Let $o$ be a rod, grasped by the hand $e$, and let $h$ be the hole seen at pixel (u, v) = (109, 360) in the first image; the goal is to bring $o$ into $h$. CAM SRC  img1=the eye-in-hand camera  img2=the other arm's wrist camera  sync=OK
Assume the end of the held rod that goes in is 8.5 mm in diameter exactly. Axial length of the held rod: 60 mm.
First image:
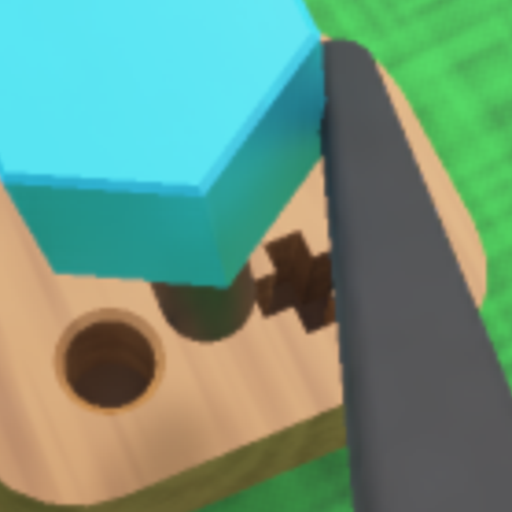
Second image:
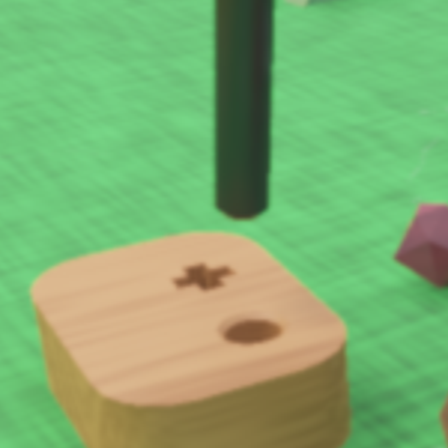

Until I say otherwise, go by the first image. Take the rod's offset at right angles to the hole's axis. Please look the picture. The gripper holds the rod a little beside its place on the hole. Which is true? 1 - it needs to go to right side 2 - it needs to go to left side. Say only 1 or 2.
2
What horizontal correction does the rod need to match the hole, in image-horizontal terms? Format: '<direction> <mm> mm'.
left 9 mm
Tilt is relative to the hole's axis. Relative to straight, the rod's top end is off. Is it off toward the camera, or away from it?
toward
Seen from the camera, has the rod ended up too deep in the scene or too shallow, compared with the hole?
Too deep
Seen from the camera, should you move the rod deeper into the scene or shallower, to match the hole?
Shallower
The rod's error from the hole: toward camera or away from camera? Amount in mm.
Away from camera, 1 mm.
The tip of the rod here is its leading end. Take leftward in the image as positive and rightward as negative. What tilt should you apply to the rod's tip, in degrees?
6.7°
